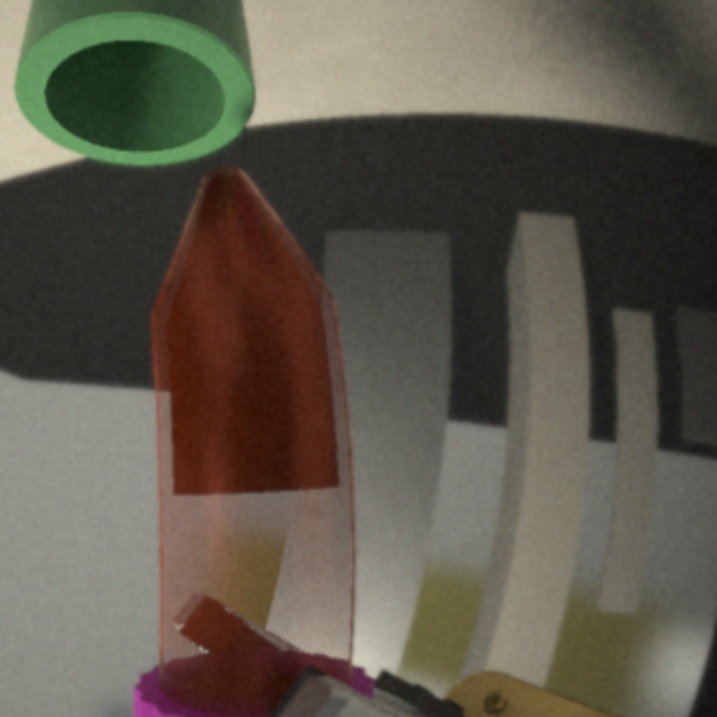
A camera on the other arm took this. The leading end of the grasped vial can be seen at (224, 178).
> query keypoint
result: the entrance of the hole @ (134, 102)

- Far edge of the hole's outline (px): (140, 152)
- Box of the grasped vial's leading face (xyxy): [204, 166, 245, 189]
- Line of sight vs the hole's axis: 49°
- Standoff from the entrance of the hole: 10.2 mm
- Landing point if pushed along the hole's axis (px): (221, 106)
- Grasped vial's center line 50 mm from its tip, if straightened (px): (199, 680)
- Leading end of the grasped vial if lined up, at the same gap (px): (131, 173)
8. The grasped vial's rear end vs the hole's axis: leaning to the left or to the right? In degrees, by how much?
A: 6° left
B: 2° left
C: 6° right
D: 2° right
C
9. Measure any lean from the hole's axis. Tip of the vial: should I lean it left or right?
Right.
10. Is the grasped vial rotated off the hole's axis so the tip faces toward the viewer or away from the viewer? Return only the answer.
Away
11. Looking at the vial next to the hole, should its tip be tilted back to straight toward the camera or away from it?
Its tip should be tilted back toward the camera.
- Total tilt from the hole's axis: 6°
